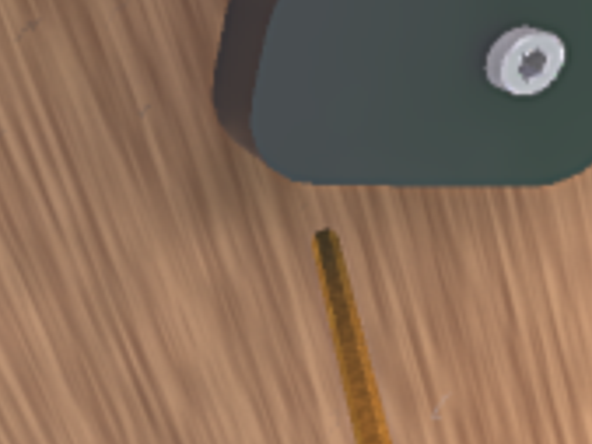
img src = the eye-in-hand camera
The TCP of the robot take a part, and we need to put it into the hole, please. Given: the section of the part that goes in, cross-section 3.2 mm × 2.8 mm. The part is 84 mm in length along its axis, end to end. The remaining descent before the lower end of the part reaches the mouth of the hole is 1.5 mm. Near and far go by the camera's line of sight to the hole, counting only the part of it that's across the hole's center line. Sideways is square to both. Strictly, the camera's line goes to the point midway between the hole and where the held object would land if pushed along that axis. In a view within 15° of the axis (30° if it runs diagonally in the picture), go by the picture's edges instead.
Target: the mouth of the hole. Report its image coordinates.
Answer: [534, 64]

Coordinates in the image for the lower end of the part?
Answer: [324, 238]

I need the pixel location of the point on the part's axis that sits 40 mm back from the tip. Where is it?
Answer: [369, 424]

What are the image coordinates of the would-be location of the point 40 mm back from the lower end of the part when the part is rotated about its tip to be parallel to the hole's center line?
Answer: [486, 365]

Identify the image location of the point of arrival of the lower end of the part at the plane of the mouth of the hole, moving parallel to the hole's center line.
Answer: [319, 234]

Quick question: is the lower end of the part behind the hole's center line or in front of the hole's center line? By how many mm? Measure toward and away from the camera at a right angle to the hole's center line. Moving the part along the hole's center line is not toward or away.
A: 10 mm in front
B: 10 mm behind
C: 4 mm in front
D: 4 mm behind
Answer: A

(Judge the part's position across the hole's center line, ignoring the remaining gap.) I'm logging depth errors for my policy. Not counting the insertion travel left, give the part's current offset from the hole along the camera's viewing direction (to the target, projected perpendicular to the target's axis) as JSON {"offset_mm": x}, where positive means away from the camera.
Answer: {"offset_mm": -10}

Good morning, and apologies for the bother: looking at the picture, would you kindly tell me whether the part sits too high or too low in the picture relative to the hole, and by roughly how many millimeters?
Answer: Too low, by 27 mm

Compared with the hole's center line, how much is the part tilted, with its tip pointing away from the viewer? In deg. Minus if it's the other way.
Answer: 8

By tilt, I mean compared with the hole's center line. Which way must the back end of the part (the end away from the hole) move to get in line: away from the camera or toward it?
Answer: Away from the camera

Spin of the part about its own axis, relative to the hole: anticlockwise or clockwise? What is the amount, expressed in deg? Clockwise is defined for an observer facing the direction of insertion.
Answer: Can't tell exactly from this view: probably between 16° clockwise and 18° anticlockwise. I'd look again from closer, or from another side.

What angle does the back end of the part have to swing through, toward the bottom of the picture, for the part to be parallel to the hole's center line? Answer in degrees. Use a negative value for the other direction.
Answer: -15

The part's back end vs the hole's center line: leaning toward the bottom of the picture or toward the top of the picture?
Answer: down
